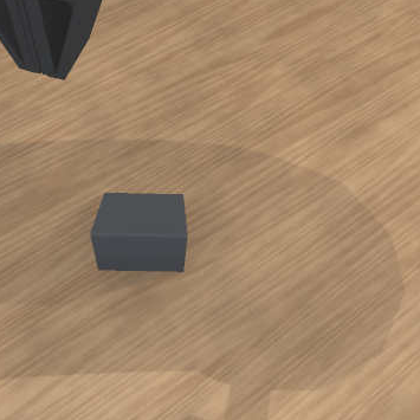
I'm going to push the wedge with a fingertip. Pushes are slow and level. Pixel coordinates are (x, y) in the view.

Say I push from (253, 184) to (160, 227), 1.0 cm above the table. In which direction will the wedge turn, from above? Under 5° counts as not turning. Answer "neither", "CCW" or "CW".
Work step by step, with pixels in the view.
In the view, it goes mostly left.
The center of mass is at (141, 231).
The push's line passes through the center of mass.
Pushing left, through the center of mass, slides it with almost no turn.
Answer: neither
